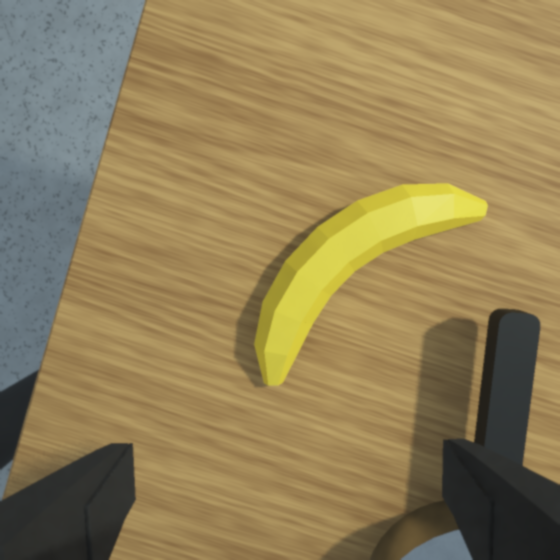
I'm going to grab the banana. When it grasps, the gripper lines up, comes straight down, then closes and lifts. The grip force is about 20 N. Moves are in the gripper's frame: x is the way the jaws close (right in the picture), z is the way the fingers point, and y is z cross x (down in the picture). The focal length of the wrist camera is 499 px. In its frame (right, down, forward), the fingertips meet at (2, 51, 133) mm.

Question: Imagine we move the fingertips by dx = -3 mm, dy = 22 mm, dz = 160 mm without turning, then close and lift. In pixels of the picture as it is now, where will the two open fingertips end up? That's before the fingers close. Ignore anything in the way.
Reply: (212, 375) and (351, 373)

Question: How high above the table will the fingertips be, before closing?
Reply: 12 mm

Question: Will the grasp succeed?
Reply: No.

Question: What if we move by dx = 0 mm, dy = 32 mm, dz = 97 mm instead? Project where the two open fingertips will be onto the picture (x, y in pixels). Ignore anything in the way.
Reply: (199, 435) and (375, 432)

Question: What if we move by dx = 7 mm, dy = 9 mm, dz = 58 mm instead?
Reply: (198, 421) and (412, 418)

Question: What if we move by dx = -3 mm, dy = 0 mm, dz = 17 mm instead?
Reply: (141, 444) and (414, 441)

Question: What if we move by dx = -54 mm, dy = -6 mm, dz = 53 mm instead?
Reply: (32, 388) and (252, 385)

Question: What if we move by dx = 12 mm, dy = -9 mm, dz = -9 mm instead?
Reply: (169, 452) and (501, 448)

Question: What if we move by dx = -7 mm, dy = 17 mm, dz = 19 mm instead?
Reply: (134, 493) and (399, 490)

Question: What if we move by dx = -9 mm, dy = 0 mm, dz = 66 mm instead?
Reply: (162, 391) and (368, 388)
